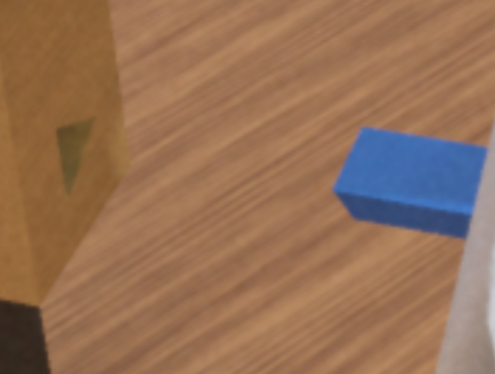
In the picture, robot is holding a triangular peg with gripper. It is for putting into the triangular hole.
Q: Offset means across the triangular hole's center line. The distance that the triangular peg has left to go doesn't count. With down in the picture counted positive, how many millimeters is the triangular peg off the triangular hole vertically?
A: -3 mm
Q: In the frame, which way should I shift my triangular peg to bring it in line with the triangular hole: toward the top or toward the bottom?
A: bottom
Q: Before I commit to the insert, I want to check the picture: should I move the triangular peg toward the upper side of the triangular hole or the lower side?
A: Move it toward the lower side in the picture.
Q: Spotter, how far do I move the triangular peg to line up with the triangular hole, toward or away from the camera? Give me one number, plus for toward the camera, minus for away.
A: -3 mm
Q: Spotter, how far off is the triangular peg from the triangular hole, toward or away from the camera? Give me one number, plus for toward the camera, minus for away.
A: +3 mm
